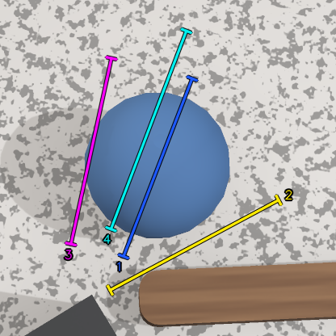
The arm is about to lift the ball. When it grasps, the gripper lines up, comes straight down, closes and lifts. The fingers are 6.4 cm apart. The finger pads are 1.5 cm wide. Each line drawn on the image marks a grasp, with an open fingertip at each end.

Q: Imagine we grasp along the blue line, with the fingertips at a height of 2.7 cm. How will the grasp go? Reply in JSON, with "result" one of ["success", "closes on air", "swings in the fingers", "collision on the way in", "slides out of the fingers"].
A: {"result": "success"}
